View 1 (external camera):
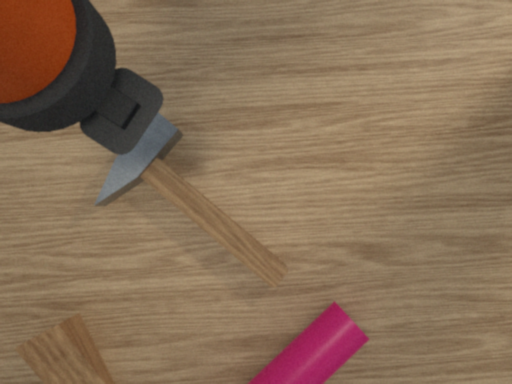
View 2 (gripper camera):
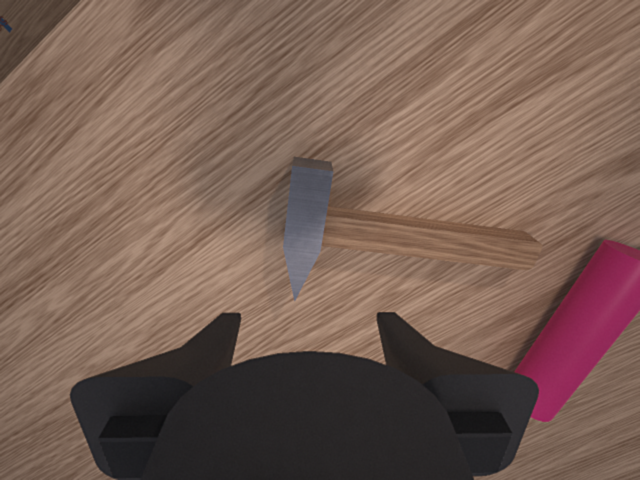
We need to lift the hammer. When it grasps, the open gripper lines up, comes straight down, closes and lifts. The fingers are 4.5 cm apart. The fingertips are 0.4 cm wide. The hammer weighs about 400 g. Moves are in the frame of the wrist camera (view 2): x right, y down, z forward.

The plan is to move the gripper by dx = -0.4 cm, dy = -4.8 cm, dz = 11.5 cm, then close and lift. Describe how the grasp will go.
It's held firmly, and lifts cleanly.
